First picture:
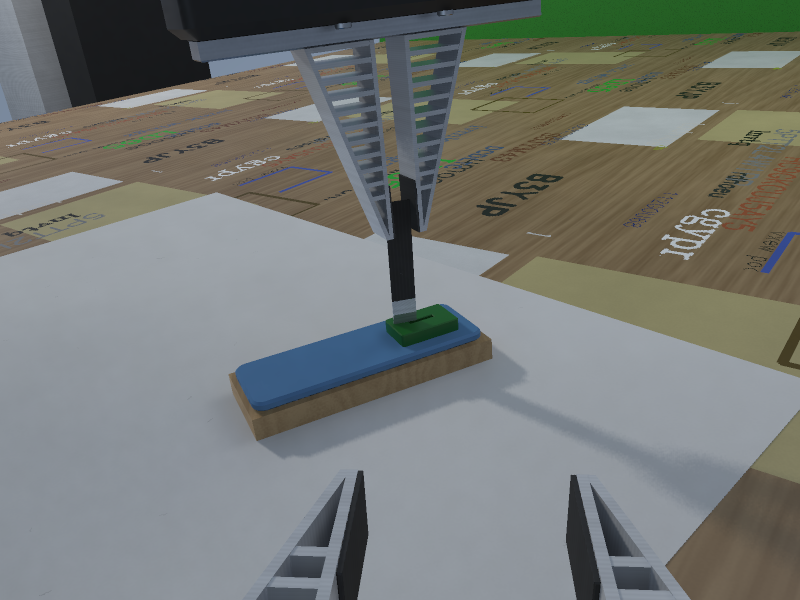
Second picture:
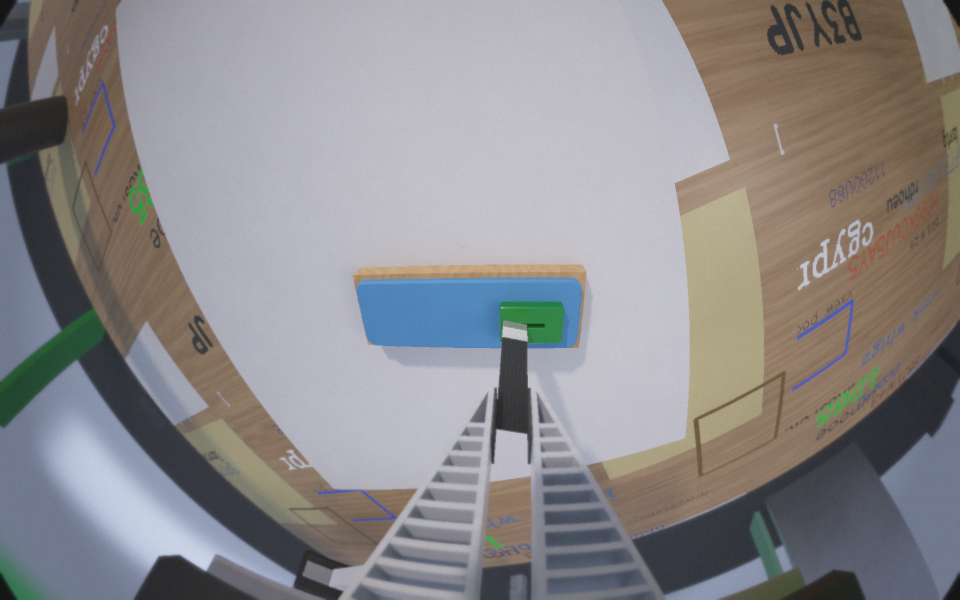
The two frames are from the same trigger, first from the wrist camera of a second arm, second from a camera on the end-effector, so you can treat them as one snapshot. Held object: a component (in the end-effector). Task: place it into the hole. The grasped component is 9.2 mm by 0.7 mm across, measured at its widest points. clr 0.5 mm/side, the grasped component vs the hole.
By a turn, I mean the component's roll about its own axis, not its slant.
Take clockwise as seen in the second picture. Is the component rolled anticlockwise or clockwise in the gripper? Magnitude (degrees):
13 degrees clockwise
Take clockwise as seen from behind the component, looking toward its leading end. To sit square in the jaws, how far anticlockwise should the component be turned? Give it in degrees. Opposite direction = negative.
13
